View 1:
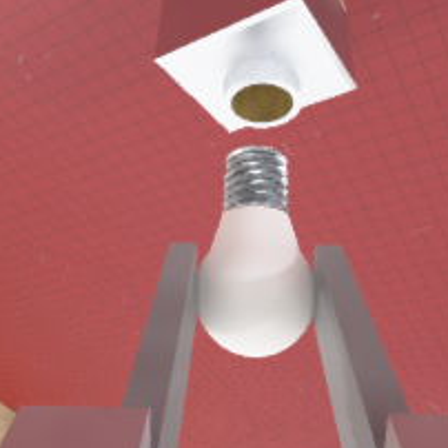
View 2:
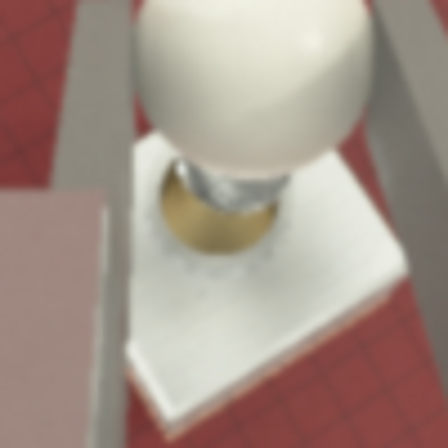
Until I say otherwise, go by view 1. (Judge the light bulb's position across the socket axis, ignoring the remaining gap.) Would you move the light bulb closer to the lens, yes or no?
Yes
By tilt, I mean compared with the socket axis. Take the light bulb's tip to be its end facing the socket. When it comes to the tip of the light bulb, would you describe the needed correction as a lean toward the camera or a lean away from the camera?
Away
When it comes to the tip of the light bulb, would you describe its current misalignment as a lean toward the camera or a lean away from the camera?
Toward
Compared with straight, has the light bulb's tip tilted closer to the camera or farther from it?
Closer to the camera.
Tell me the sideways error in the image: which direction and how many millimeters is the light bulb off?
Left, 1.8 mm
